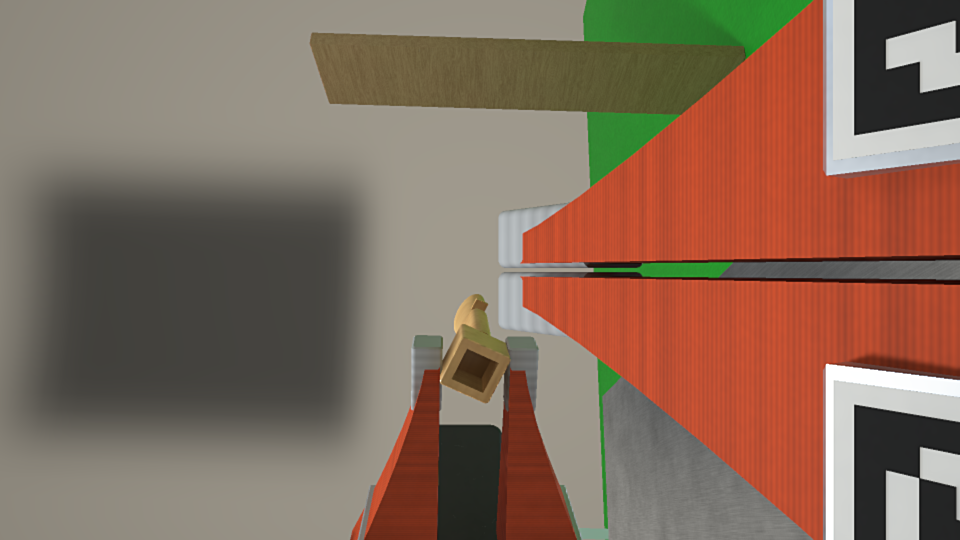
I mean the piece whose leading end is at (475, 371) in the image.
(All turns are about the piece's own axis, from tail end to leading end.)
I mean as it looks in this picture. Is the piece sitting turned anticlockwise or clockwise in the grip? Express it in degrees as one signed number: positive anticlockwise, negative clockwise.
-24.6
